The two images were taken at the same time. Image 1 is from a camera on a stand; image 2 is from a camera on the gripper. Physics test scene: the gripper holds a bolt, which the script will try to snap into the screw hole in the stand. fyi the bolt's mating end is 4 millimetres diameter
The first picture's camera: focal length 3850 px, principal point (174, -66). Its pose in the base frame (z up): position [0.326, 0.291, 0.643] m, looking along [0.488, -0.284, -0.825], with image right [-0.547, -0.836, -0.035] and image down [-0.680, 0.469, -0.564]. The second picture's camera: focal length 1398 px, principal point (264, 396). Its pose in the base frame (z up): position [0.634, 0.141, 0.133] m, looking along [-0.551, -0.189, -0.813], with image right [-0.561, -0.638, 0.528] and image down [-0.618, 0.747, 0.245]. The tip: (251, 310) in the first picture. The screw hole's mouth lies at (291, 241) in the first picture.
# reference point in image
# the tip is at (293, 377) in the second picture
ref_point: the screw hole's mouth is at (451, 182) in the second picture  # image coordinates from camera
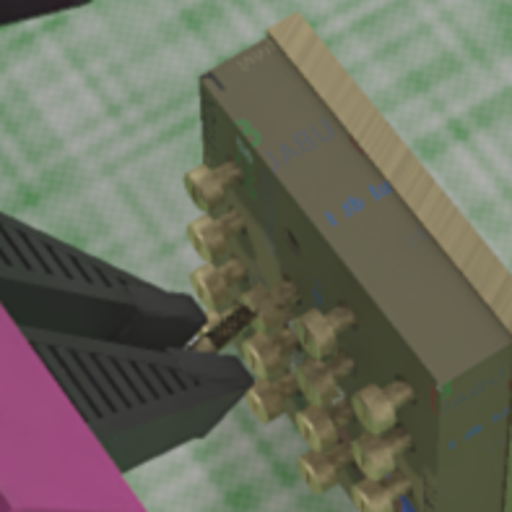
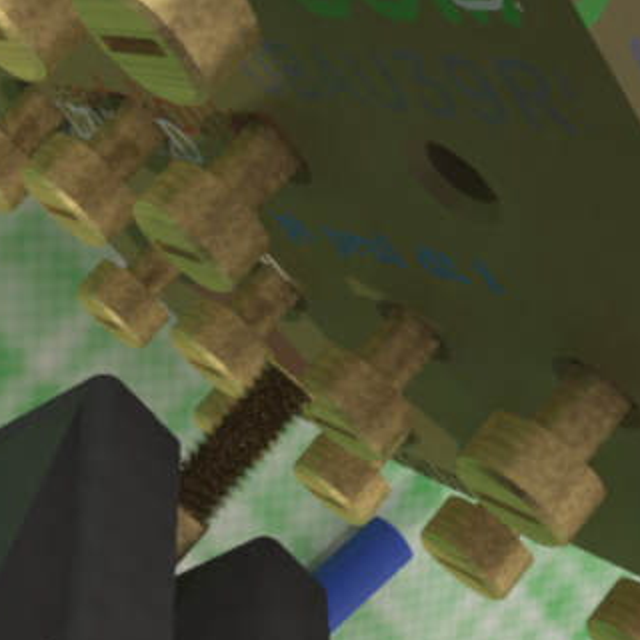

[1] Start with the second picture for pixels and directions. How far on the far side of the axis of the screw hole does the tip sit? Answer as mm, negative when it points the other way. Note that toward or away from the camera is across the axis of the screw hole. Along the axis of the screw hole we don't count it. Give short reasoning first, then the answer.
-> The second picture: tip at (293, 377), screw hole at (451, 182)
The first picture: tip at (251, 310), screw hole at (291, 241)
Let g be the gap along the axis, d the offset away from the second picture's camera, and s the offset to the right in the second picture
s ≈ 0.3 mm
In the second picture it looks 13.0 mm out along the axis: 0.92 g + 0.38 d = 13.0
In the first picture it looks 6.5 mm across the axis (down is positive): 0.87 d + 0.5 s = 6.5
Solving: g = 11.1 mm, d = 7.3 mm
So: +7.3
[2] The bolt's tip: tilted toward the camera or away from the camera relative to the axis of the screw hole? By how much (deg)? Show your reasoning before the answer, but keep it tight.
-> If it were straight, the bolt would be seen about 78° from end-on
It's seen about 87° from end-on
Its rear end leans 87 - 78 = 9° away from the camera, so its tip points toward the camera
So: toward, 9°
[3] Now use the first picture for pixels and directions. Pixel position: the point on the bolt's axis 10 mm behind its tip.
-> (205, 347)
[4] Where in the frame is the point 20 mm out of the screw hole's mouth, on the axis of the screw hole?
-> (191, 300)
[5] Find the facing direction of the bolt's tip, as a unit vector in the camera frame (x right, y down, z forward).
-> [0.78, -0.60, 0.20]
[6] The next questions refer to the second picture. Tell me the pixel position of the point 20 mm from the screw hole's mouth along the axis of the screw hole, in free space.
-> (190, 489)
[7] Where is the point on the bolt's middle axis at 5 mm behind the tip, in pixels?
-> (231, 448)
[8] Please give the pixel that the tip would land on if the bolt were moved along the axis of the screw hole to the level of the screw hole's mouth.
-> (422, 226)
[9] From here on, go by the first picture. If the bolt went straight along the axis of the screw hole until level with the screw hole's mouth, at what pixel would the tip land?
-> (305, 277)
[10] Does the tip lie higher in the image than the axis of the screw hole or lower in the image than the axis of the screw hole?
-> lower
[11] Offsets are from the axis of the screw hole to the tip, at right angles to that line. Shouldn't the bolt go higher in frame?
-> Yes
